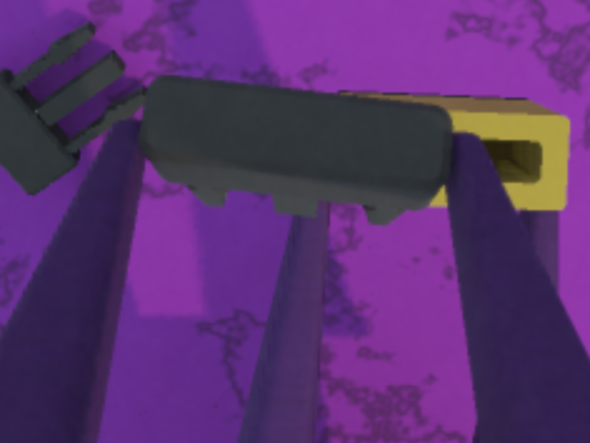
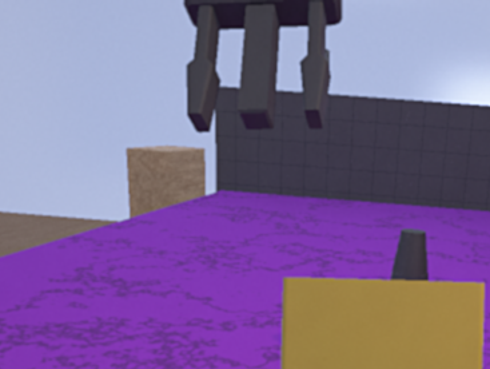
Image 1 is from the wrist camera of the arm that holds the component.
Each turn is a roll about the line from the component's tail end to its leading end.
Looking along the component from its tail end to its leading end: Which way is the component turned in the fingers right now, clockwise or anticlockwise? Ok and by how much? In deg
Clockwise, 5°

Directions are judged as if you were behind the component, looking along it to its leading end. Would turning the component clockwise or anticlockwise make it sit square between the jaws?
Anticlockwise

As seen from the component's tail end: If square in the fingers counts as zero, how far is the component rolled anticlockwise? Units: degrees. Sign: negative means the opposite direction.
-5

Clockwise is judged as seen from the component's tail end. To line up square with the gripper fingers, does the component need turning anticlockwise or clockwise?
Anticlockwise
